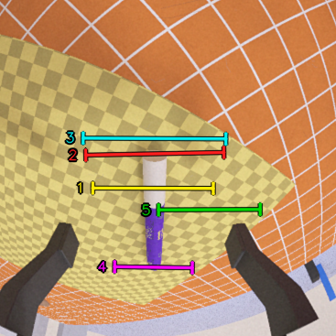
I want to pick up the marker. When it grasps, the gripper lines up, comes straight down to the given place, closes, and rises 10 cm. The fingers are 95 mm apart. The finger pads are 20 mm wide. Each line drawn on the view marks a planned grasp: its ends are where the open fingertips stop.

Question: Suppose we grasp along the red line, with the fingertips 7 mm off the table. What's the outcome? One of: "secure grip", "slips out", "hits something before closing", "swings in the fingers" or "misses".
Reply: secure grip
